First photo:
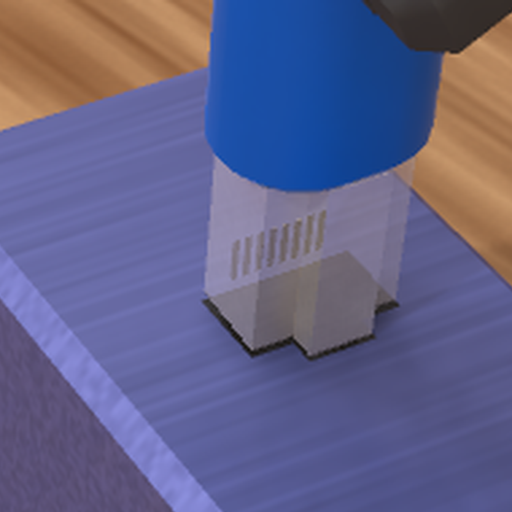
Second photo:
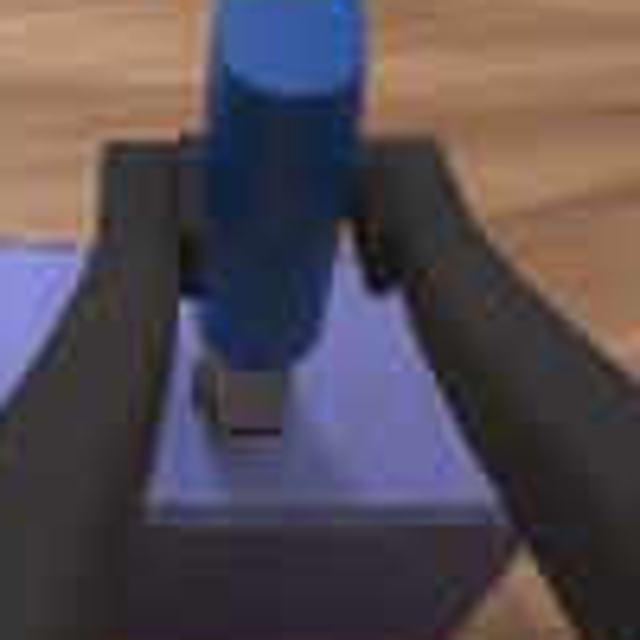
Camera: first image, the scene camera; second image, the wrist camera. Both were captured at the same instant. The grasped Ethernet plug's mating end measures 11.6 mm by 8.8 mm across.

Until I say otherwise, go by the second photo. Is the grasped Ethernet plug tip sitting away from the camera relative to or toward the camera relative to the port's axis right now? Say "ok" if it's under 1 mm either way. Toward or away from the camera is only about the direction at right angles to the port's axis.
ok
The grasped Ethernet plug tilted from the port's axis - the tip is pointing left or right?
Right
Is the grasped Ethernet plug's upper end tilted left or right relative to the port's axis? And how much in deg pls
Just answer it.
Left, 4 degrees
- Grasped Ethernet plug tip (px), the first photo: (299, 298)
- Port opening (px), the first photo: (300, 303)
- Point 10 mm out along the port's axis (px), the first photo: (308, 187)
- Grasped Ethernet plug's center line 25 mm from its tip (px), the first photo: (331, 6)
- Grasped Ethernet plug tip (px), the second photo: (248, 379)
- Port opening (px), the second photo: (248, 382)
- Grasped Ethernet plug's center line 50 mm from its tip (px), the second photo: (287, 62)
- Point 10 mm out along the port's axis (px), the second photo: (262, 335)
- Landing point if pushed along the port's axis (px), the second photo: (248, 381)
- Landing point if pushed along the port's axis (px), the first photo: (299, 304)
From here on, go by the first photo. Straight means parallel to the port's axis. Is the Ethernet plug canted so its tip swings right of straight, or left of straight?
Left
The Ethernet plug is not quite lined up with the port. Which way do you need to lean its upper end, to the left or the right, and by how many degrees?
To the left, 2°
